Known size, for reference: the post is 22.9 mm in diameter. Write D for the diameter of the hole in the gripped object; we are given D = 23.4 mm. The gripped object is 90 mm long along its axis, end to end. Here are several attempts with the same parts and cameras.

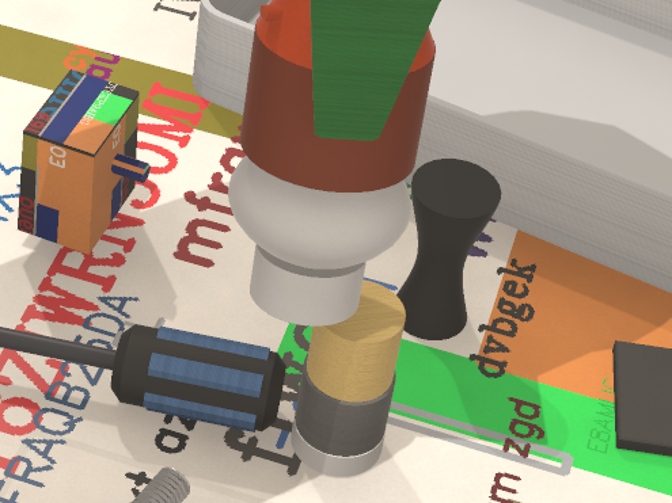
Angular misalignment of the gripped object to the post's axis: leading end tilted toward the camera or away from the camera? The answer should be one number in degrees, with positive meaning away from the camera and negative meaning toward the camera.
-12
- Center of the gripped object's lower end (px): (304, 296)

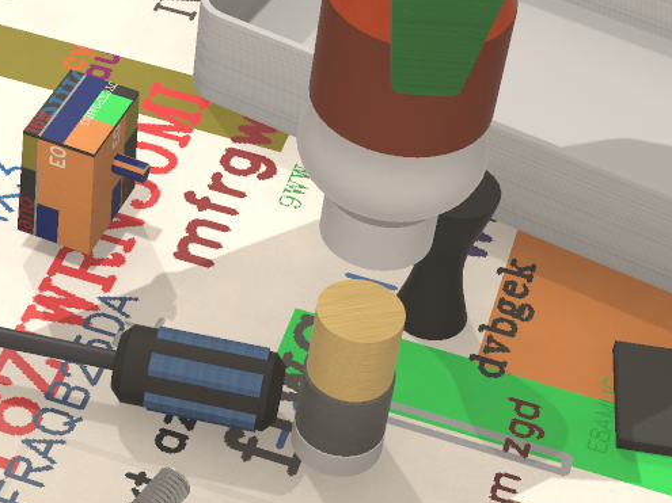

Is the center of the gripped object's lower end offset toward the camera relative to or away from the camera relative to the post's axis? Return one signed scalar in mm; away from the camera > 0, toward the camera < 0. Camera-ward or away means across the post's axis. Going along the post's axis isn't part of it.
0.0

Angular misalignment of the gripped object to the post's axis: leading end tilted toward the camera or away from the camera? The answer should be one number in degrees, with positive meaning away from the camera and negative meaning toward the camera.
0
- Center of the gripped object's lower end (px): (375, 232)

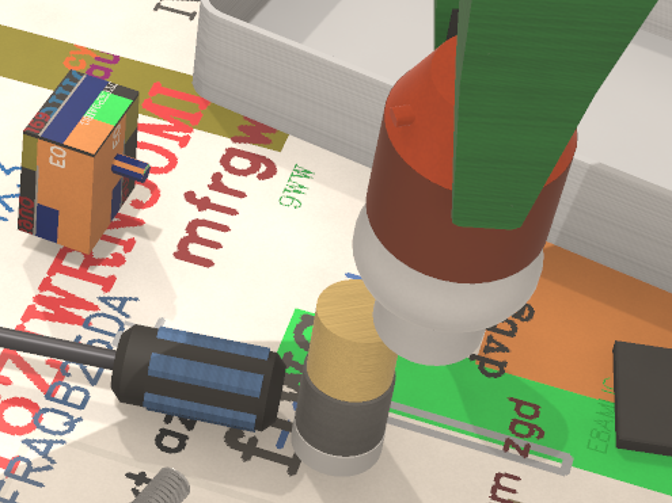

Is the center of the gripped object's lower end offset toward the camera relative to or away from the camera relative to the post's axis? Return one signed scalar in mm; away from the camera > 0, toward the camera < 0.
-5.9

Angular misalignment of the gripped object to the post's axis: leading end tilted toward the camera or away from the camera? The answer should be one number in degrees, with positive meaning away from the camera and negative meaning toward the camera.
8
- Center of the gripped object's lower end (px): (428, 320)

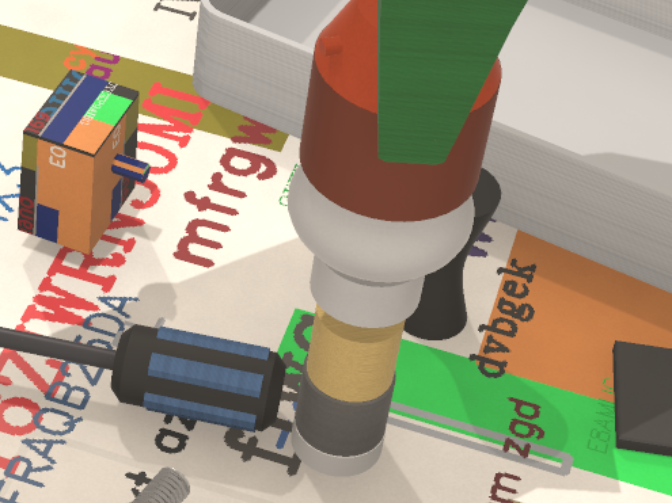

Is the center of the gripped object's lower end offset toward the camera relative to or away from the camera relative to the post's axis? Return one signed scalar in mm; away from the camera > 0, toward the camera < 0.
0.0

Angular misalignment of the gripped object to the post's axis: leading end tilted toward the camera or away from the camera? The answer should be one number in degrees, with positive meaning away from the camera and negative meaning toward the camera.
0
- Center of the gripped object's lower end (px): (364, 289)

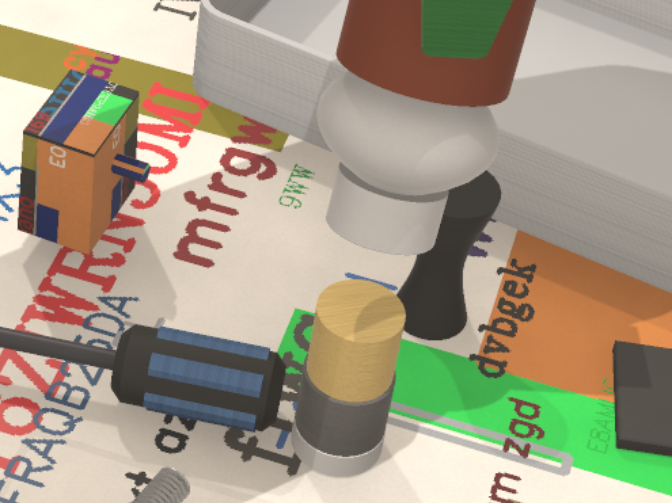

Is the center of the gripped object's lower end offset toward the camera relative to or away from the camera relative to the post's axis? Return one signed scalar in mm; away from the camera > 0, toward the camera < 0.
8.5

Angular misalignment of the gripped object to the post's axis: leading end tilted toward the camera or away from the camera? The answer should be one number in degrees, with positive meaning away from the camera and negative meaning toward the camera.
-20
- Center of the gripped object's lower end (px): (379, 230)

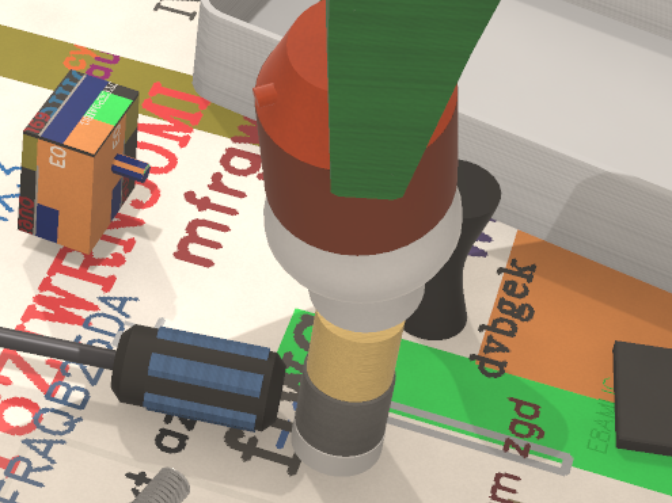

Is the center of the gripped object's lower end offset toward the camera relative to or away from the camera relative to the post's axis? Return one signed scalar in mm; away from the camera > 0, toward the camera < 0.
-17.3

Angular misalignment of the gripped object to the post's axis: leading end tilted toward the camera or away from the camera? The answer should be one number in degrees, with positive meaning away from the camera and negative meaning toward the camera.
13
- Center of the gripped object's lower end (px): (366, 284)

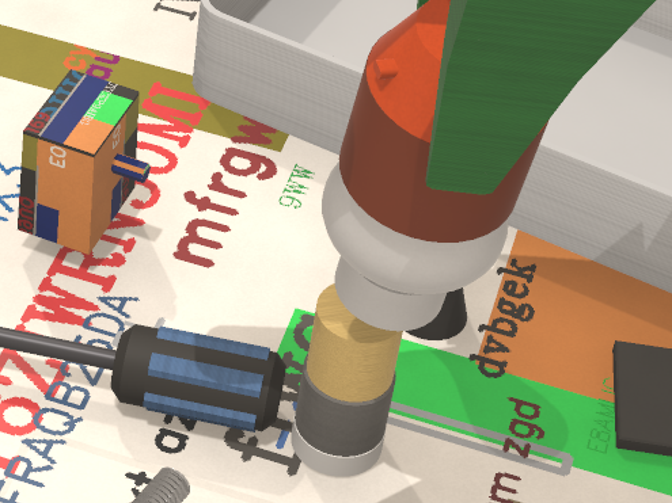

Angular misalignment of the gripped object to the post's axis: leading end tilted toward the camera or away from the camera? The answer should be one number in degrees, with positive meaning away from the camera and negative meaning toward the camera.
5
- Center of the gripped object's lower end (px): (388, 288)

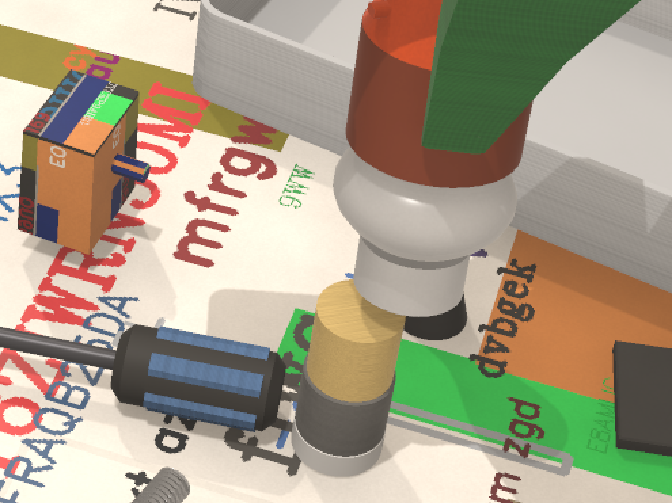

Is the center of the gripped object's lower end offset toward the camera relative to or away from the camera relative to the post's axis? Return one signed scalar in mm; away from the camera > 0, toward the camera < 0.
6.8

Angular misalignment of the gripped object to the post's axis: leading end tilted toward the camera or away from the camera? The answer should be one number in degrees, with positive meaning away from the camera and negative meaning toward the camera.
-9
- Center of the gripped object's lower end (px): (407, 285)
